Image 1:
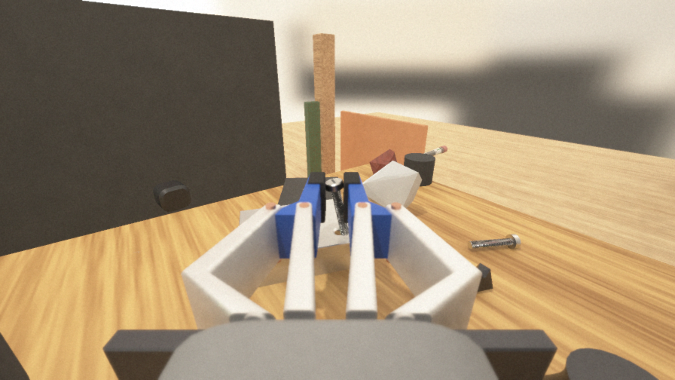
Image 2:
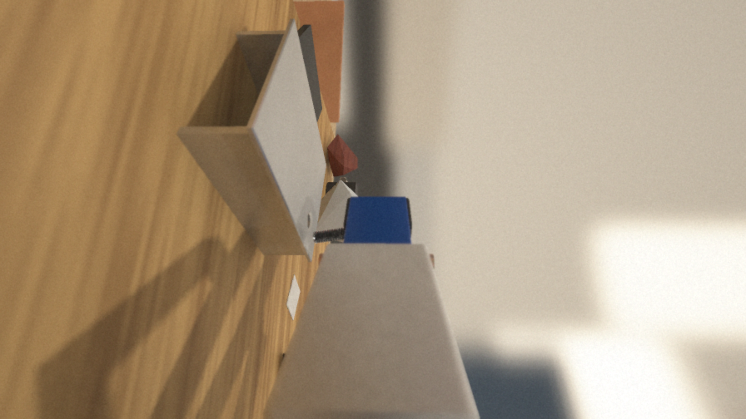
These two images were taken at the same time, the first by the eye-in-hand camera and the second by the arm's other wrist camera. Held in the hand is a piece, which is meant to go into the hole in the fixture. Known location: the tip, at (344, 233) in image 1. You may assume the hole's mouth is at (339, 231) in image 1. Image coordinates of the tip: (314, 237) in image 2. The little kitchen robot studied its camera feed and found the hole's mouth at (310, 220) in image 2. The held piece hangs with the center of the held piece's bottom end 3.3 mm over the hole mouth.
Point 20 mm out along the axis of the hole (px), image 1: (339, 205)
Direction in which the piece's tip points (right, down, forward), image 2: [-0.98, 0.15, 0.15]
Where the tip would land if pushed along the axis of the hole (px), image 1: (344, 237)
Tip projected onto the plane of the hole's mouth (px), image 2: (307, 237)
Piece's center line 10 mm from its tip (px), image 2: (335, 234)
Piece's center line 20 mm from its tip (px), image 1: (339, 207)
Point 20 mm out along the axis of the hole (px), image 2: (351, 221)
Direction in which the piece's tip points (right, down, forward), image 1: [0.19, 0.90, 0.40]
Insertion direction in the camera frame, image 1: [0.00, 0.91, 0.41]
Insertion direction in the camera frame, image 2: [-1.00, 0.00, 0.03]

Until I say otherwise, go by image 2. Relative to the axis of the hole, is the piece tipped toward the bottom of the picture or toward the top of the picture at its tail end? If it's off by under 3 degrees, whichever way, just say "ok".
Up

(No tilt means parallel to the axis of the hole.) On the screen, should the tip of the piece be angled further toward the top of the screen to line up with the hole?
Yes

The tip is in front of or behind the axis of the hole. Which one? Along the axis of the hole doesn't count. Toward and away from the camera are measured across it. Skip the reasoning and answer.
In front

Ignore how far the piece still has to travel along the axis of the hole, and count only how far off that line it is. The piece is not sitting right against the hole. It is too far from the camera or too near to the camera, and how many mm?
Too near to the camera, by 4 mm.

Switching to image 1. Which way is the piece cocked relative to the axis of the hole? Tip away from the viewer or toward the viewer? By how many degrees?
0 degrees
